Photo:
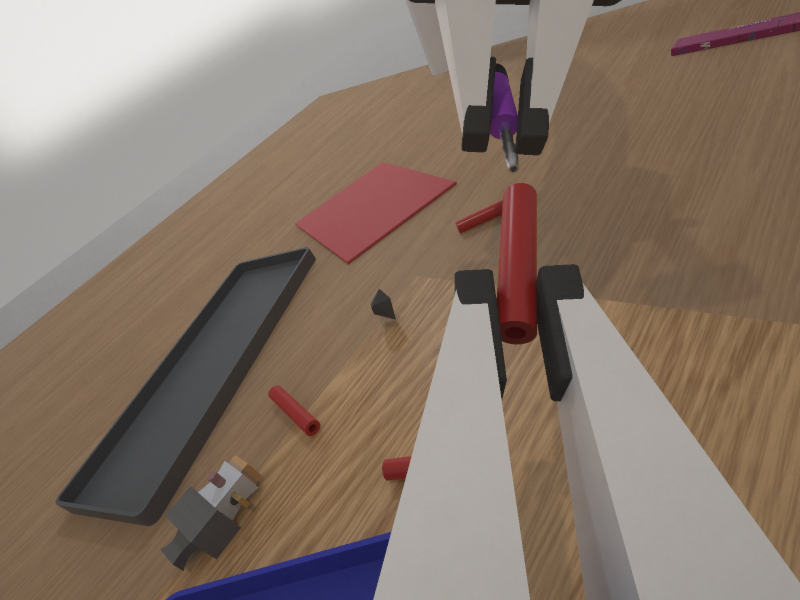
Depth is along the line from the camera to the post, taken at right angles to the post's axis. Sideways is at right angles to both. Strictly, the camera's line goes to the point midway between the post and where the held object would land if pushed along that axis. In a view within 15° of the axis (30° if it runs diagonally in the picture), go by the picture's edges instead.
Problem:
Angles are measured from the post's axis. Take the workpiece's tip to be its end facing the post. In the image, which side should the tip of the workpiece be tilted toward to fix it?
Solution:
Left
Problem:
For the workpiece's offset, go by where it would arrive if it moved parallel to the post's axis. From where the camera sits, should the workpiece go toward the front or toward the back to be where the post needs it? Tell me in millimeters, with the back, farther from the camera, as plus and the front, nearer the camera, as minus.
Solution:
+5 mm
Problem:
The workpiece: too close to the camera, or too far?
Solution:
Too close
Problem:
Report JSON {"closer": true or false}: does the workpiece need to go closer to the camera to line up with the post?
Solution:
{"closer": false}
